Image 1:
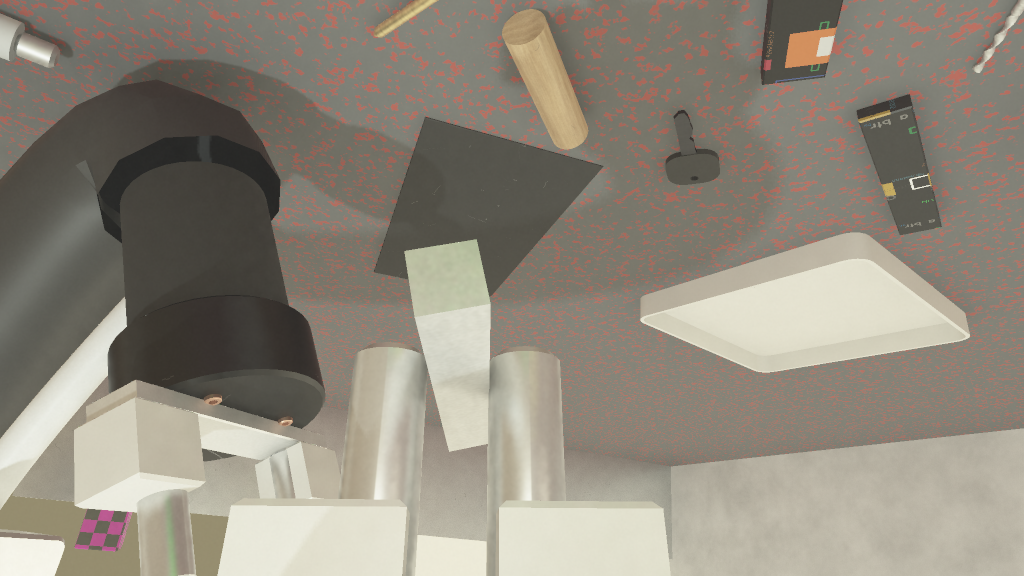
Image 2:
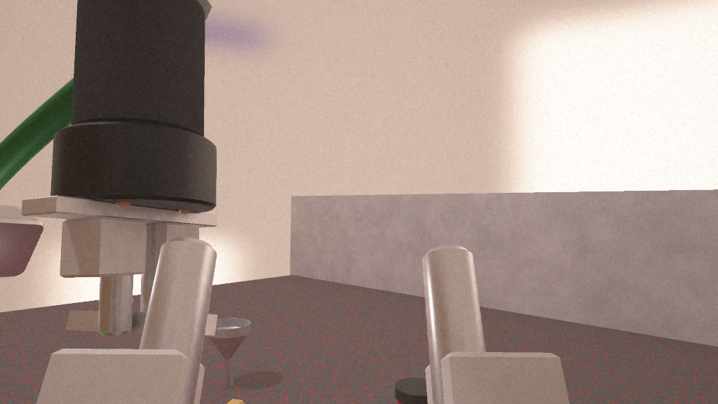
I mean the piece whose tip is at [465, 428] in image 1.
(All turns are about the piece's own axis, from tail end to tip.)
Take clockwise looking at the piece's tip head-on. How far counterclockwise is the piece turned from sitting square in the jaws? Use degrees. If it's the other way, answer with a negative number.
-12

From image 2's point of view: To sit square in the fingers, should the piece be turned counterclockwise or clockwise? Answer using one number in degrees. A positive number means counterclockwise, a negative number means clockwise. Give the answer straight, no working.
12

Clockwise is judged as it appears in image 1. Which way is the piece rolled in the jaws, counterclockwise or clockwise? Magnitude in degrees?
12° counterclockwise
